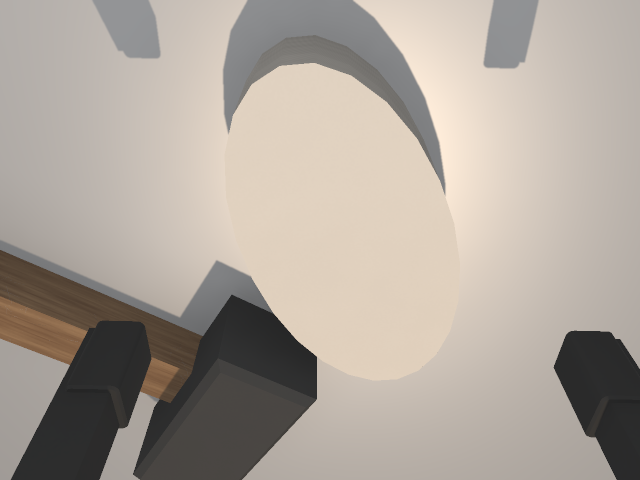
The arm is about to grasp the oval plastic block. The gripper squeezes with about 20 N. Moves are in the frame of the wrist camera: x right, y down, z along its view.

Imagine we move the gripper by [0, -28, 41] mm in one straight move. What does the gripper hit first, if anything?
Nothing

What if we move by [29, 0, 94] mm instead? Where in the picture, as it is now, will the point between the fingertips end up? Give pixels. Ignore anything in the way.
[412, 299]

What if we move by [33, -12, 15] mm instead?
[479, 287]
